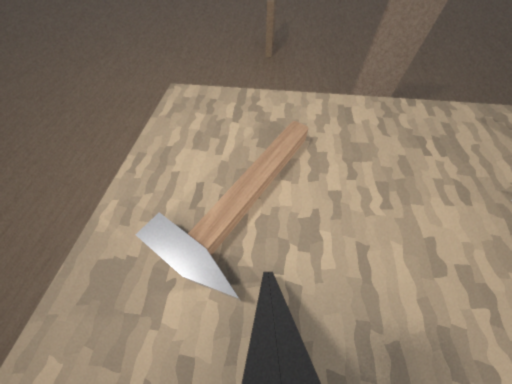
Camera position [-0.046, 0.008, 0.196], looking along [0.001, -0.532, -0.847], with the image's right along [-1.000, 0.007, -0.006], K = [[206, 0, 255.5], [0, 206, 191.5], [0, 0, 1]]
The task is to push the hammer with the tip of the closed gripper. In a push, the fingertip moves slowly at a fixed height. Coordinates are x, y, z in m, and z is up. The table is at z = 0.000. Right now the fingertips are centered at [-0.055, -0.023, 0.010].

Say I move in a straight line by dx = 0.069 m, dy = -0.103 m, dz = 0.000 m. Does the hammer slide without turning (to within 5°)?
No

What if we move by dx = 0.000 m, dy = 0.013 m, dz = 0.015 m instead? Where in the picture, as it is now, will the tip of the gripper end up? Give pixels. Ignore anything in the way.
[269, 293]

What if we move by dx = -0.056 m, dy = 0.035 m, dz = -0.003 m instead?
[342, 327]

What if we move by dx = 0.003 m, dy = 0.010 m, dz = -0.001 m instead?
[264, 291]

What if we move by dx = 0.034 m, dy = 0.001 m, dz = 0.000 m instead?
[227, 279]
